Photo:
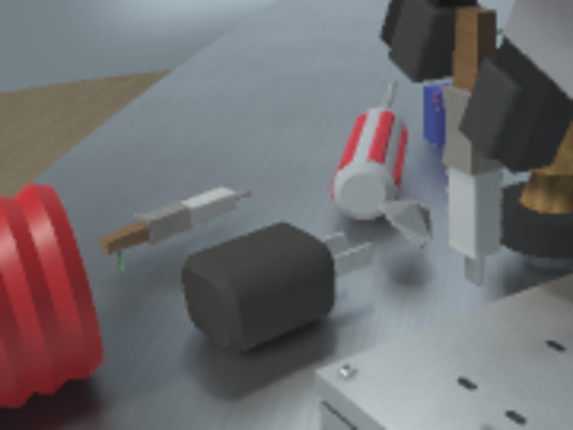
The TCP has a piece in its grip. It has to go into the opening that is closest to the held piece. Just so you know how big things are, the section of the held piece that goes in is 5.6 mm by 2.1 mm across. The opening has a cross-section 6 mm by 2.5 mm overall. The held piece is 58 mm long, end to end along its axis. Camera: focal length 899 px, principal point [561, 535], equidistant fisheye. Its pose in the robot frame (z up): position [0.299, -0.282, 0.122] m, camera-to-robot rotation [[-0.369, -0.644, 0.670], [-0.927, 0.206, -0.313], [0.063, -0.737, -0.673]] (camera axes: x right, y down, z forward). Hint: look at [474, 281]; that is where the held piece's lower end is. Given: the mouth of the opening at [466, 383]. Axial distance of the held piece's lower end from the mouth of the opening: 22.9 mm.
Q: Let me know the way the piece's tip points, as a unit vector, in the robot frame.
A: [0.01, -0.02, -1.00]

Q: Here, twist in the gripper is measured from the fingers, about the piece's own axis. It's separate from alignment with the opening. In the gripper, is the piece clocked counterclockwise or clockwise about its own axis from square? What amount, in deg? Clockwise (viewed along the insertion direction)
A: Can't tell exactly from this view: probably between 47 degrees clockwise and 7 degrees counterclockwise. A closer look or another angle would help.

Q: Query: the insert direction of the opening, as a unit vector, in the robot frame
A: [0.00, 0.00, -1.00]

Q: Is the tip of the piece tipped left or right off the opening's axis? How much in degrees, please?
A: 1 degree right

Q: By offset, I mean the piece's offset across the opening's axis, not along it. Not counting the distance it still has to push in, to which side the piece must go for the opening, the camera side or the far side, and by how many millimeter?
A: To the camera side, 4.7 mm.

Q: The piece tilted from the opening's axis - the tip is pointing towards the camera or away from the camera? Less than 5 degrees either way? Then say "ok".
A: ok

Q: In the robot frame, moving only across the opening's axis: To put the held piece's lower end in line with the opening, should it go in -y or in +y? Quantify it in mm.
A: 2.9 mm +y

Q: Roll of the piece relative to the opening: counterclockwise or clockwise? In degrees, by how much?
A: Unclear from this view: somewhere between 33 degrees clockwise and 21 degrees counterclockwise. I'd look again from closer, or from another side.

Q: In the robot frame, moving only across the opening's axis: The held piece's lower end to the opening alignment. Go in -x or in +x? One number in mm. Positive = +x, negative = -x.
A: -4.0

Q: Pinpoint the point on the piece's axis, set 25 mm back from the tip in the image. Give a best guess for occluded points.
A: [474, 170]

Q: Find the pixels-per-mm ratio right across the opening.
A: 4.6

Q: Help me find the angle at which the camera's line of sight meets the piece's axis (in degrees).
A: 63

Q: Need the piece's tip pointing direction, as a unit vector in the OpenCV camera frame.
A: [-0.05, 0.73, 0.69]

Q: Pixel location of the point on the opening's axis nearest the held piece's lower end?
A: [467, 291]

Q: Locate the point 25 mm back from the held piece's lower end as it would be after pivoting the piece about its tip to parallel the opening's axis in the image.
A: [477, 169]

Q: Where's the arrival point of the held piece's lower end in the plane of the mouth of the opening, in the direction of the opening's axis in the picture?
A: [473, 372]
